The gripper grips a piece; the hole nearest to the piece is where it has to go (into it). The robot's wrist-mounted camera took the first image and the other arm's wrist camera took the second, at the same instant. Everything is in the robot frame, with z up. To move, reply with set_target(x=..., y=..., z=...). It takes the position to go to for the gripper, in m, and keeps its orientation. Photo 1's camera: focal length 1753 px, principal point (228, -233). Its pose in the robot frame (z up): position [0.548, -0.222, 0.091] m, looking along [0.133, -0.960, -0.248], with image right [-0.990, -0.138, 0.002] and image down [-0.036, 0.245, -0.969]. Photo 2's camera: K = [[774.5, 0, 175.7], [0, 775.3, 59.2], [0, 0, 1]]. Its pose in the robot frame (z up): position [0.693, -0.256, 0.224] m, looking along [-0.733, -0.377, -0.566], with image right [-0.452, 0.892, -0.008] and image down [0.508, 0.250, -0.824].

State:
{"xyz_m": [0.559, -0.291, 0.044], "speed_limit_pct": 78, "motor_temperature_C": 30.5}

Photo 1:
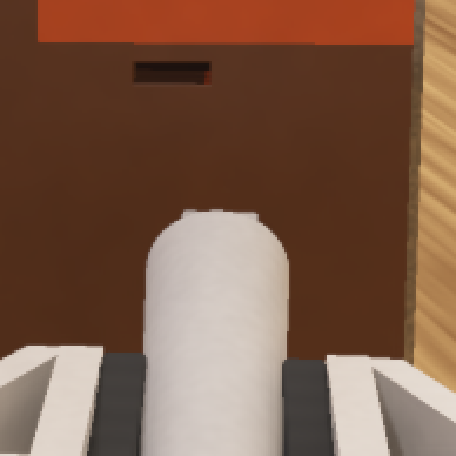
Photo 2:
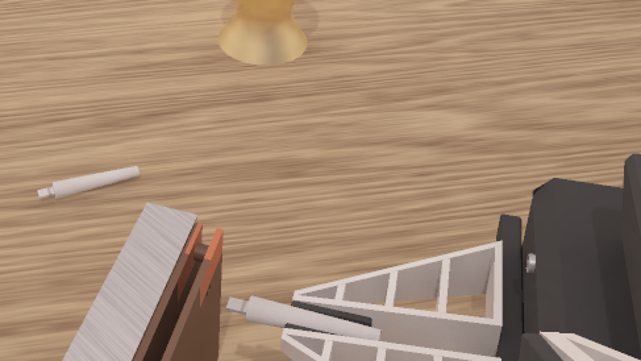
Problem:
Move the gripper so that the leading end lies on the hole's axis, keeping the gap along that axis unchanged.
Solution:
set_target(x=0.562, y=-0.291, z=0.050)
